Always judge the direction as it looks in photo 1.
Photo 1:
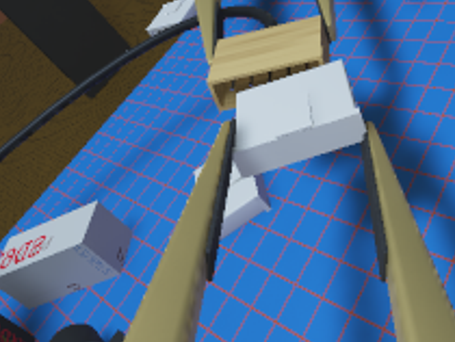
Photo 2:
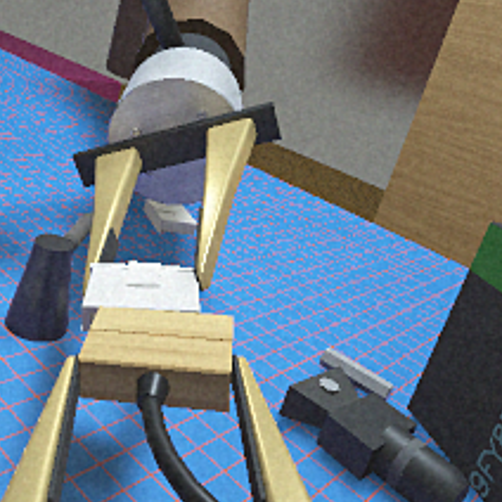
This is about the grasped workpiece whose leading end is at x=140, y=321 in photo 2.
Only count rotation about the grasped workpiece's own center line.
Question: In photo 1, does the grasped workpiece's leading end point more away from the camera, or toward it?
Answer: Away
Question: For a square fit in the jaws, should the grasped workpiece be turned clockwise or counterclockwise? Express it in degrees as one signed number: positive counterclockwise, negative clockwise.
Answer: -19
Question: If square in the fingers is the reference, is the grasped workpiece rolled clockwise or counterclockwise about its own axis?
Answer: Counterclockwise
